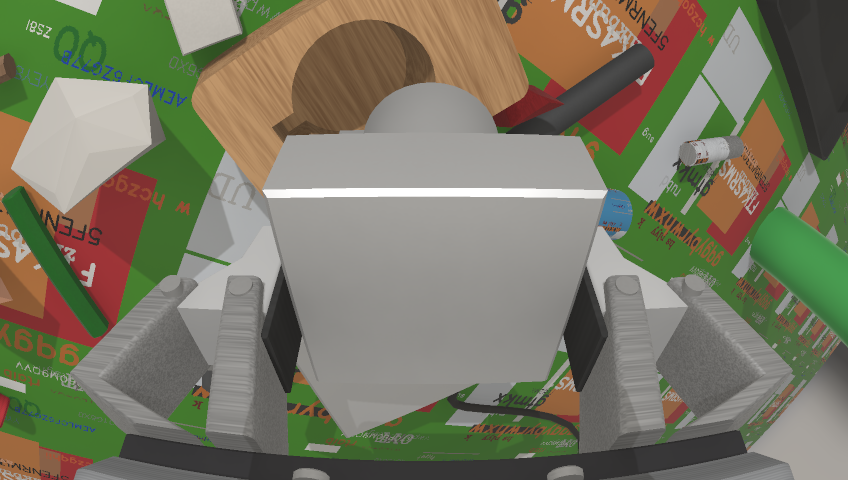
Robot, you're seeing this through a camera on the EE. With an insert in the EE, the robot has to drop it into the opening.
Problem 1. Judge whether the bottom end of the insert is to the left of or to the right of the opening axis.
Right
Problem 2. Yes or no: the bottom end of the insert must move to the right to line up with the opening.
No
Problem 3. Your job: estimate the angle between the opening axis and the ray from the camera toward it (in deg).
20
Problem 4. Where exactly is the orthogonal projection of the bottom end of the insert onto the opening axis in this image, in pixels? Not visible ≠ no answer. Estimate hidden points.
[374, 101]
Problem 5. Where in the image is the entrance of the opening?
[366, 93]
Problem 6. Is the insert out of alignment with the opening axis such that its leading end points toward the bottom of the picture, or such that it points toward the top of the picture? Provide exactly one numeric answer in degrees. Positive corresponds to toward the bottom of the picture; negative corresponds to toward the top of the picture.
-8
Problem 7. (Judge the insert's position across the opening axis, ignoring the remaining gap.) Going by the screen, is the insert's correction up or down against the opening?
The correction is up on the screen.
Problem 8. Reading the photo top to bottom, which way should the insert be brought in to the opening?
Toward the top
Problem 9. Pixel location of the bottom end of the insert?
[430, 143]
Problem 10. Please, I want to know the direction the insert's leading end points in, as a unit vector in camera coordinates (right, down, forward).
[0.00, -0.66, 0.75]
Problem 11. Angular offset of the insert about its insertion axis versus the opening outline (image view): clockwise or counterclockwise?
clockwise
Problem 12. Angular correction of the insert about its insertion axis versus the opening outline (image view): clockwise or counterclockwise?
counterclockwise
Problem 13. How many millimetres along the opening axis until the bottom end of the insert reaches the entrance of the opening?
9.7 mm
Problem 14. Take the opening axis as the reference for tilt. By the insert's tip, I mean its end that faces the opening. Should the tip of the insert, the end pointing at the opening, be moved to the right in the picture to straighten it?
No
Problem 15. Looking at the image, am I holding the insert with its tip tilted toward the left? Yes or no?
No
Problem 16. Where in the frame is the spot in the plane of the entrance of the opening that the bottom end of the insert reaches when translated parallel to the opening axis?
[419, 132]
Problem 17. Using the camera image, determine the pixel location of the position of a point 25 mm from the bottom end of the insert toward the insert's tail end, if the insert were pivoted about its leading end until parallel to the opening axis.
[464, 177]
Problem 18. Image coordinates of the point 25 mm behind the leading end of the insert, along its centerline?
[431, 191]
